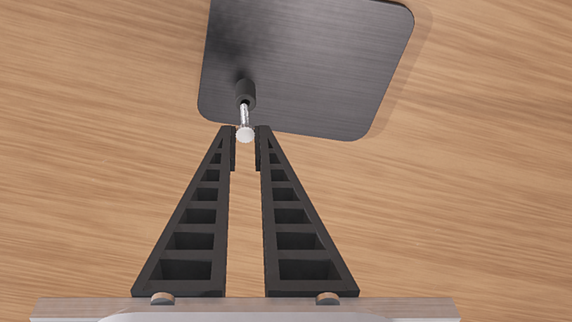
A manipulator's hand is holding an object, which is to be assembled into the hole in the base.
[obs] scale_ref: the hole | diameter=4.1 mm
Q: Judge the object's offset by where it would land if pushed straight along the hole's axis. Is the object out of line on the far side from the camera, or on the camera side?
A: On the camera side, 1 mm.
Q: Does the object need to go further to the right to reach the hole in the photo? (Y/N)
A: Y
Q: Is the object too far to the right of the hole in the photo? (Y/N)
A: N
